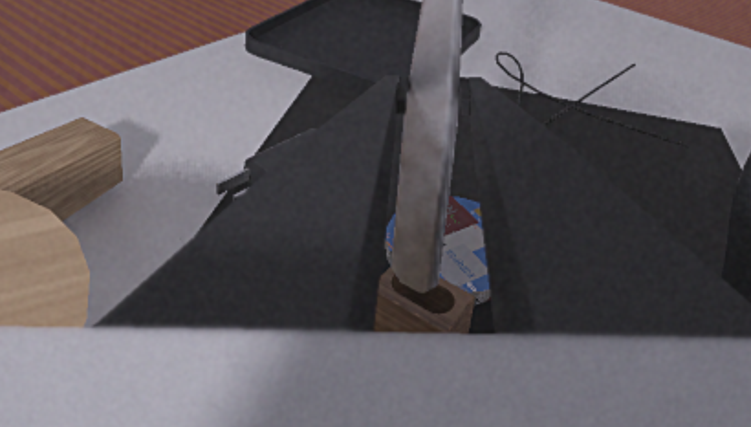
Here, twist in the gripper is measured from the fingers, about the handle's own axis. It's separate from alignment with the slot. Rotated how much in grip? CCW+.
-30°

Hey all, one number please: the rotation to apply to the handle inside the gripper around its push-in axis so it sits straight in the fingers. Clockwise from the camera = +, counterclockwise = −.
-30°

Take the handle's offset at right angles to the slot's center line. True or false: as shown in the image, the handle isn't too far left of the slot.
False

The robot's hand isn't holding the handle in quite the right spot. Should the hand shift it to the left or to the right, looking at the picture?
It should shift it to the right.

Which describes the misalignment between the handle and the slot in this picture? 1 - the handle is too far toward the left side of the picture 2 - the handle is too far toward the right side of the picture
1

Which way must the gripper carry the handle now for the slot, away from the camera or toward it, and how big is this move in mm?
Away from the camera, 7.4 mm.

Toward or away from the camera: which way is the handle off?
Toward the camera

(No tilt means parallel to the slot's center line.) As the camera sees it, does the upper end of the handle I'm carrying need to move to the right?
Yes

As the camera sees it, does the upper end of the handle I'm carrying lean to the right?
No
